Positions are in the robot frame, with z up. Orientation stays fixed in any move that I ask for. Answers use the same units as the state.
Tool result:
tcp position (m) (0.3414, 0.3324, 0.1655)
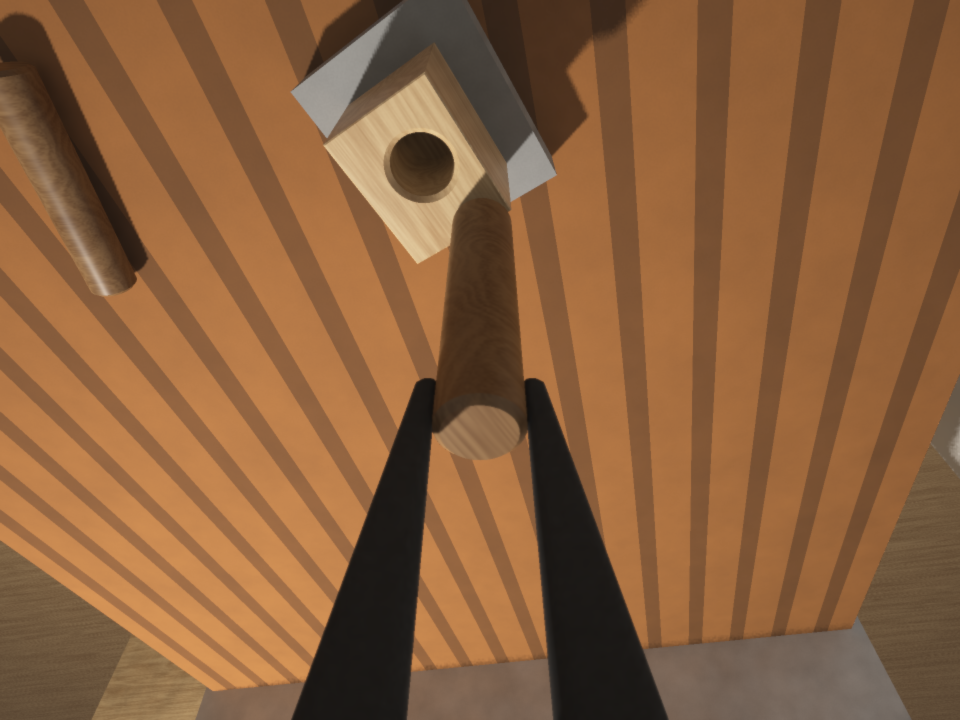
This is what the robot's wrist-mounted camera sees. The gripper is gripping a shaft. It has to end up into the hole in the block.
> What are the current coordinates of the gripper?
(0.3414, 0.3324, 0.1655)
